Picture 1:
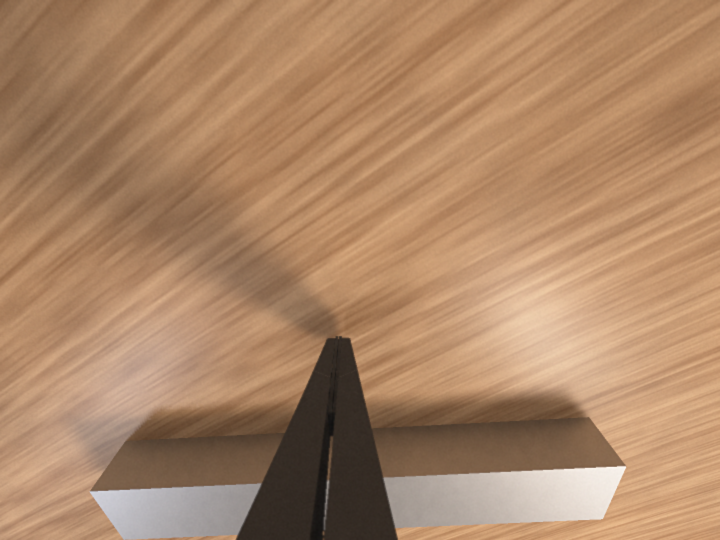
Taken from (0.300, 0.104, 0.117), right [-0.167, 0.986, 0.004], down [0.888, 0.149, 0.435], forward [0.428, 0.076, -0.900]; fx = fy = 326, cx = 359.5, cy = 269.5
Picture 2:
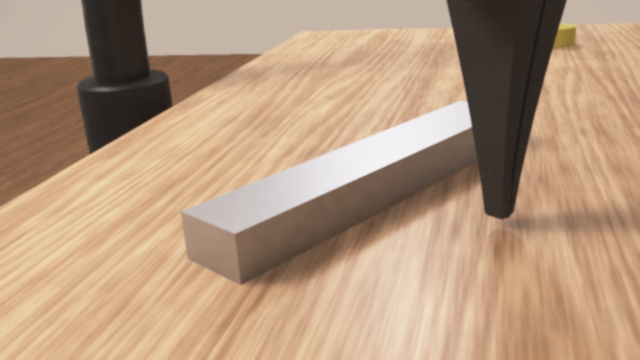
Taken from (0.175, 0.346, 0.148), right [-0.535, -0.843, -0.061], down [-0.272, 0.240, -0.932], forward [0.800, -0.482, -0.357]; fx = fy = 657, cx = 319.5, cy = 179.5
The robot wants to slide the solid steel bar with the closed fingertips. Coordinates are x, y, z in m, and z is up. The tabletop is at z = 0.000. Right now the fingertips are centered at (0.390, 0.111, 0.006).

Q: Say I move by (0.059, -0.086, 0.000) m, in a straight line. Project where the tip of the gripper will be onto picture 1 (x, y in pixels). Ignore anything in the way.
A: (145, 419)

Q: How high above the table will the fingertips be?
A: 0.006 m

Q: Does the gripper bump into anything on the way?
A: No.

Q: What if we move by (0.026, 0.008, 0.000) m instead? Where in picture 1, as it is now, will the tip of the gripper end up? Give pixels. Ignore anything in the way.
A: (349, 392)

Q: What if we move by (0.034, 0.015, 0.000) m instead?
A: (360, 406)
